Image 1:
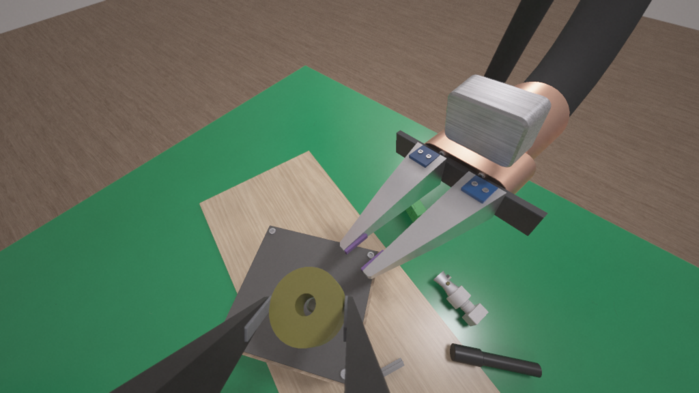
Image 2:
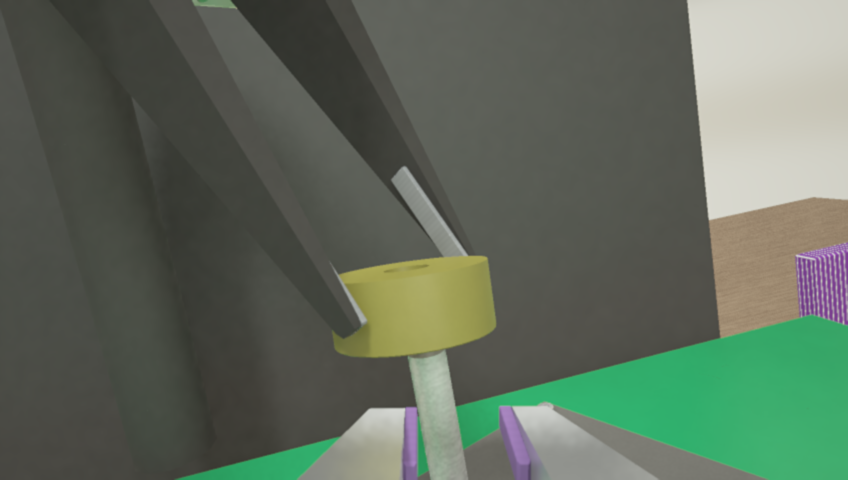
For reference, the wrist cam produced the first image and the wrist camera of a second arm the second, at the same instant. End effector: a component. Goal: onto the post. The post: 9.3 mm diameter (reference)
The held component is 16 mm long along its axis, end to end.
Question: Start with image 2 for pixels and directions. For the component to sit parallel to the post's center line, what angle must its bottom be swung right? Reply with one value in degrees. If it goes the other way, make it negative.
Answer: +2.4
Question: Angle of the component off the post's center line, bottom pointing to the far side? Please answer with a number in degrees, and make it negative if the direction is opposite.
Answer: -6.9
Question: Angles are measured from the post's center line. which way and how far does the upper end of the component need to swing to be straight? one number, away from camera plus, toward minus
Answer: -6.9°
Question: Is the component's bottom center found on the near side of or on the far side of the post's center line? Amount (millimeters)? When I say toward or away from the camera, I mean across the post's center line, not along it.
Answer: 2 mm to the far side
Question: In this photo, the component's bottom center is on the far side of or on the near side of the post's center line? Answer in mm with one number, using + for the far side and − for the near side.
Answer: +2
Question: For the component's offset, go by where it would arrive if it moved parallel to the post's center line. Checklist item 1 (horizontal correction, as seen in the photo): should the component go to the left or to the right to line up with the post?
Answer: Right
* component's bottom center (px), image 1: (313, 307)
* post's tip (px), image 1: (313, 304)
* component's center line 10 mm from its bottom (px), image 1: (308, 305)
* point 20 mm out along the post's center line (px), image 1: (309, 297)
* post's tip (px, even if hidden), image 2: (425, 345)
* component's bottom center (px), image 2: (415, 334)
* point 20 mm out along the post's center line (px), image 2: (410, 266)
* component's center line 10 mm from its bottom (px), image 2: (410, 294)
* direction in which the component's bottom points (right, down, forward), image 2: [0.14, 0.99, 0.03]
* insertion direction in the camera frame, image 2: [0.17, 0.97, 0.15]
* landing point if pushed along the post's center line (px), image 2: (417, 344)
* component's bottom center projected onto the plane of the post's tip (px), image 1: (313, 308)
